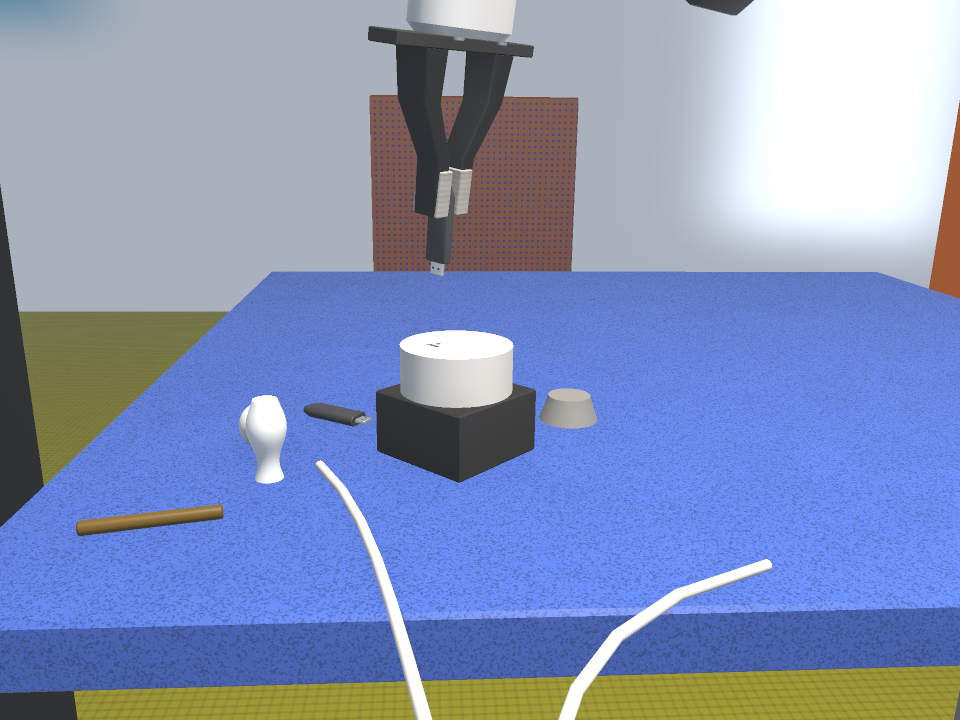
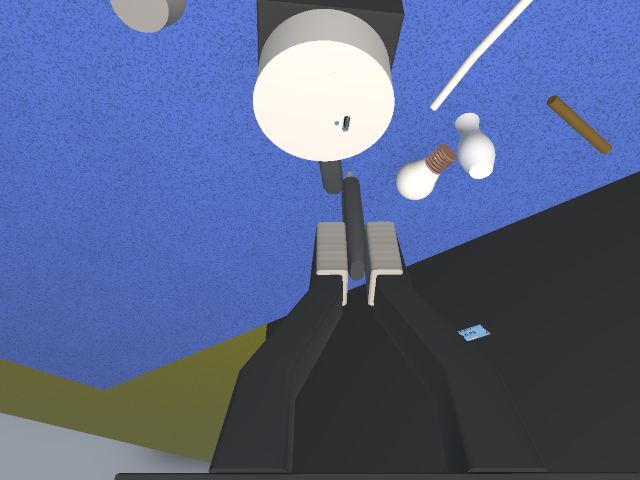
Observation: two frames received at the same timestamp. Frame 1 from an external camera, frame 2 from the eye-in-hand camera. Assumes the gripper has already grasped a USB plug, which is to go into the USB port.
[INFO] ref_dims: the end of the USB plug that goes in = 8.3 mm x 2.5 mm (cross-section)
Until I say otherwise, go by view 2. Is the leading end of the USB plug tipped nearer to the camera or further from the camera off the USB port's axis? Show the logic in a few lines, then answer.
If it were straight, the USB plug would be seen about 44° from end-on
It's seen about 38° from end-on
Its back end leans 44 - 38 = 6° nearer to the camera, so its leading end points further from the camera
Answer: Further
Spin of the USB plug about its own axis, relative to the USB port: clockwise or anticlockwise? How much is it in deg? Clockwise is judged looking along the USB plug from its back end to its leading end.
6° anticlockwise
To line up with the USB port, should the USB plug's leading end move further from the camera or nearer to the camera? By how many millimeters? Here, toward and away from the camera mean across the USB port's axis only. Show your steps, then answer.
View 2: leading end at [349, 179], USB port at [346, 123]
View 1: leading end at [436, 274], USB port at [433, 345]
Let g be the gap along the axis, d the offset away from view 2's camera, and s the offset to the right in view 2
s ≈ 0.6 mm
In view 2 it looks 21.1 mm out along the axis: 0.61 g + 0.79 d = 21.1
In view 1 it looks 37.0 mm out along the axis: 0.97 g + 0.15 d - 0.21 s = 37.0
Solving: g = 38.8 mm, d = -3.2 mm
Answer: 3.2 mm further
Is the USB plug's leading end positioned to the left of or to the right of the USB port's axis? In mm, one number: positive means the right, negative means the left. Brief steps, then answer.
Leading end at [349, 179], USB port at [346, 123]
Gap along the axis ≈ 38.9 mm
Pushed straight in, it lands at [347, 117]
Its miss has a component of 1.4 px to the right
Scale that way ≈ 2.25 px/mm
Offset = 1.4 / 2.25 = 0.6 mm
Answer: 0.6
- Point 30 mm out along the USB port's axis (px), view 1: [432, 290]
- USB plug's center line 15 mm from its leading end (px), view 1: [438, 245]
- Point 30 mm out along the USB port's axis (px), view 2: [347, 170]
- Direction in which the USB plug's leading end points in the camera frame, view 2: [-0.01, -0.72, 0.70]
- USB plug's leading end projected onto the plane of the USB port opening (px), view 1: [437, 346]
